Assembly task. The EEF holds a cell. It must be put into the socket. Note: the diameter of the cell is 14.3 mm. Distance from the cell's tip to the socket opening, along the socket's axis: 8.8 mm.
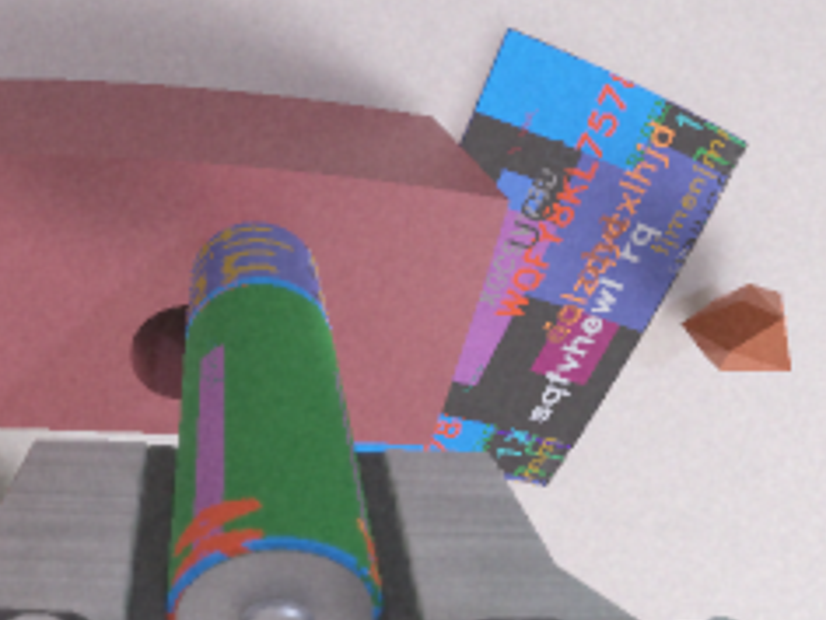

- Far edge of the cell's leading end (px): x=261, y=333
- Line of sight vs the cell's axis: 26 degrees
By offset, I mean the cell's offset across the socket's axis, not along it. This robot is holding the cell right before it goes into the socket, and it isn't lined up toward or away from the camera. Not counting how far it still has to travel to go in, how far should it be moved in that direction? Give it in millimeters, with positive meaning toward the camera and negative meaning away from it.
-15 mm
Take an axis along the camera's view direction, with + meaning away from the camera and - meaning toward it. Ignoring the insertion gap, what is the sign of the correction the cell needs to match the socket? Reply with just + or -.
+
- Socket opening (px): x=187, y=354
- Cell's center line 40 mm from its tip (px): x=269, y=519
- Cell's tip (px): x=254, y=279
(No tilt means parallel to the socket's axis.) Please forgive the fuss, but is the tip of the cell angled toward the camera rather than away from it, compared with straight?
No
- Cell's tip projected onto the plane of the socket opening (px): x=245, y=244
